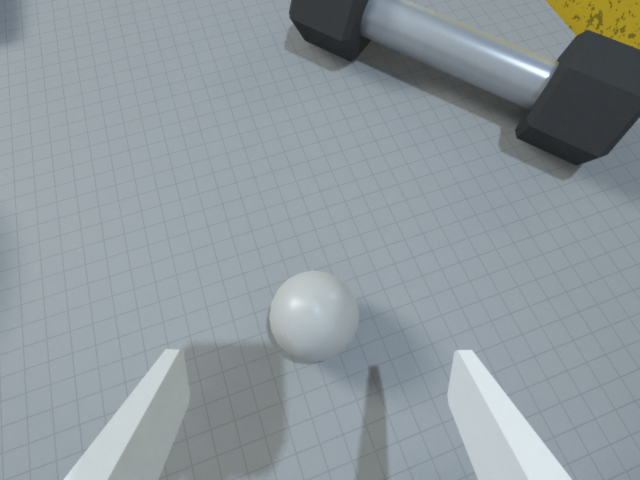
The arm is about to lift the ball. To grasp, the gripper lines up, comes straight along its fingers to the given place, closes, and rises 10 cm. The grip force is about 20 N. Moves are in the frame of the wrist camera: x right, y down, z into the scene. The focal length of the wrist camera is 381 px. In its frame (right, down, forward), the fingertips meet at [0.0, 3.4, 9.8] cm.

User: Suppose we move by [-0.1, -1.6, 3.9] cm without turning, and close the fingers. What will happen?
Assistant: It slips out of the fingers as they lift.

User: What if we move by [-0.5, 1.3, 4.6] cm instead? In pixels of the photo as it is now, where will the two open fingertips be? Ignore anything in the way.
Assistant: [215, 364] and [395, 365]

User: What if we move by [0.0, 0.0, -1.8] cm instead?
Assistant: [157, 402] and [479, 403]

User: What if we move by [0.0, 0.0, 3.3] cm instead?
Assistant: [220, 339] and [418, 339]

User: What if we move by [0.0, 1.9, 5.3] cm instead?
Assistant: [233, 373] and [404, 374]

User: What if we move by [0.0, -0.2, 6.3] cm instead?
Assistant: [238, 316] and [399, 316]

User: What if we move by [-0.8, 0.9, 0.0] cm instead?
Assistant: [157, 408] and [421, 408]

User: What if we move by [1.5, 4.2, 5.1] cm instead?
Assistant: [269, 436] and [443, 436]

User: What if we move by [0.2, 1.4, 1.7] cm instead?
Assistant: [211, 399] and [436, 399]
